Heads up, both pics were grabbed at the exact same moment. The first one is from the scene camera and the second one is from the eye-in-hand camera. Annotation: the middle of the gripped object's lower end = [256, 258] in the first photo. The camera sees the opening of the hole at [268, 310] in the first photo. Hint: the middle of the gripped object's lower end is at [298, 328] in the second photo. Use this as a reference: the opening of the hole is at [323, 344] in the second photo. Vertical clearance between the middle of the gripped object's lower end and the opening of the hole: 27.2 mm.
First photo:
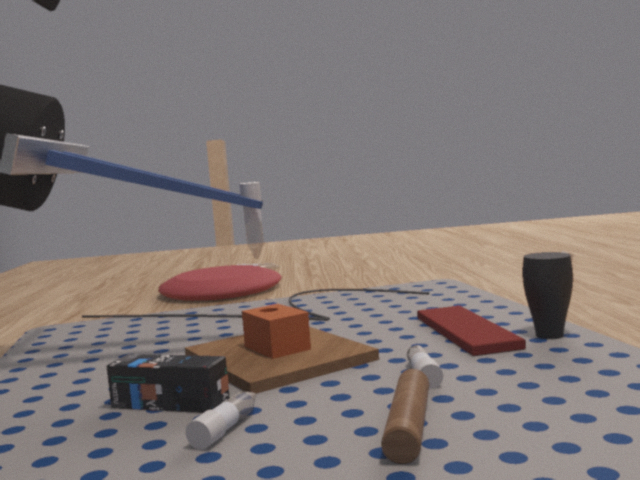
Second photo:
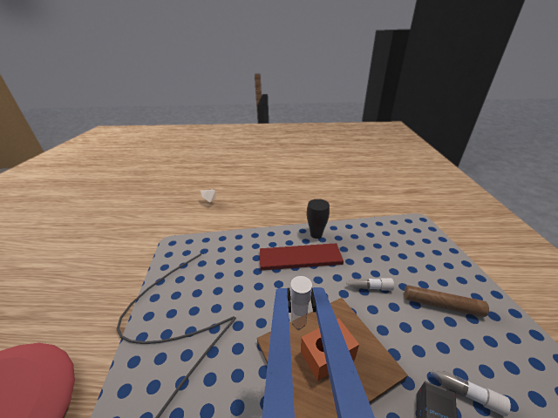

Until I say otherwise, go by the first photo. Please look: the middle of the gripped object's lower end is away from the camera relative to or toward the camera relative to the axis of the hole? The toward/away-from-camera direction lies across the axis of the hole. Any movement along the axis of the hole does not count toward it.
away
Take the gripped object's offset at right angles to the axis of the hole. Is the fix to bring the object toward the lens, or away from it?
Toward the lens, 18.7 mm.
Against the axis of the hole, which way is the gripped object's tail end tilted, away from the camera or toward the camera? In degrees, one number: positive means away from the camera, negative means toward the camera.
-1
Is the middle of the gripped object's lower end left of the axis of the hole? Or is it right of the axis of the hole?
left
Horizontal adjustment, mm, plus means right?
4.1 mm
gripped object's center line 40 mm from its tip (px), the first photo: [249, 189]
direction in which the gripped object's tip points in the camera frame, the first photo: [0.09, 0.99, 0.13]
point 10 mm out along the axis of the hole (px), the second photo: [324, 336]
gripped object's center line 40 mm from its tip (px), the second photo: [301, 288]
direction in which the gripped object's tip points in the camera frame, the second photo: [0.01, 0.81, 0.58]
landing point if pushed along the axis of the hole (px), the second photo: [297, 350]
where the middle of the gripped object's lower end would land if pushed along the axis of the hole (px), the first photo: [261, 303]
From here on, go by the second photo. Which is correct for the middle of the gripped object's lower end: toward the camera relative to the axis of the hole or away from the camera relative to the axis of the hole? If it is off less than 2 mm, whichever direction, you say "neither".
toward
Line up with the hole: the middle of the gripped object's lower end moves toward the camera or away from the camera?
away
